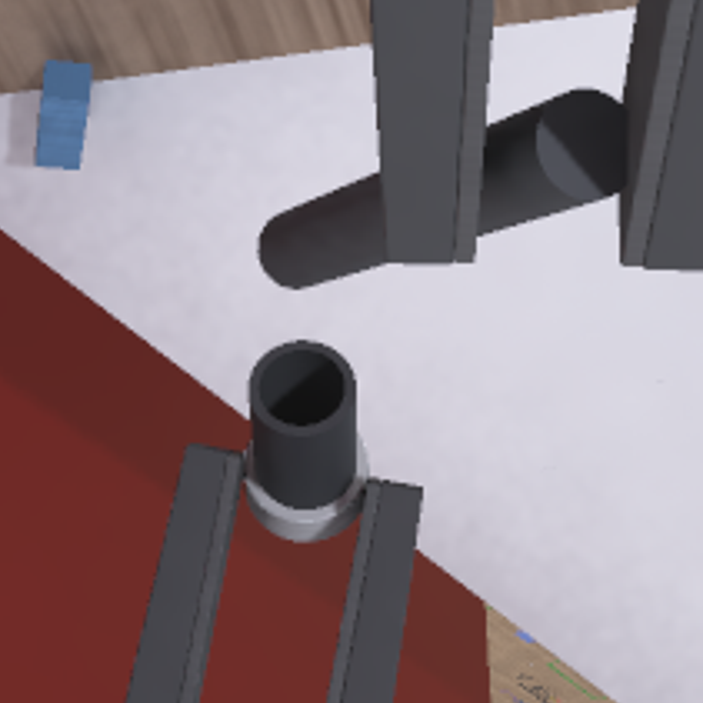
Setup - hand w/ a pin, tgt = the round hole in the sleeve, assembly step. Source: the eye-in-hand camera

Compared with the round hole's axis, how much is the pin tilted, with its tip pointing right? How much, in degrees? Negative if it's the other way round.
-17
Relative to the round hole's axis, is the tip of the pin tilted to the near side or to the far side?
far side
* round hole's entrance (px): (302, 387)
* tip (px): (295, 249)
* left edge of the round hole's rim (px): (258, 389)
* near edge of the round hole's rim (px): (304, 426)
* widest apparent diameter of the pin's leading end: 80 px
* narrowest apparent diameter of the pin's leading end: 75 px
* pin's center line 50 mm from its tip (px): (473, 185)
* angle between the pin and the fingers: 32 degrees
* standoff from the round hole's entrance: 29.8 mm
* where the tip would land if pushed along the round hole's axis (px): (302, 387)
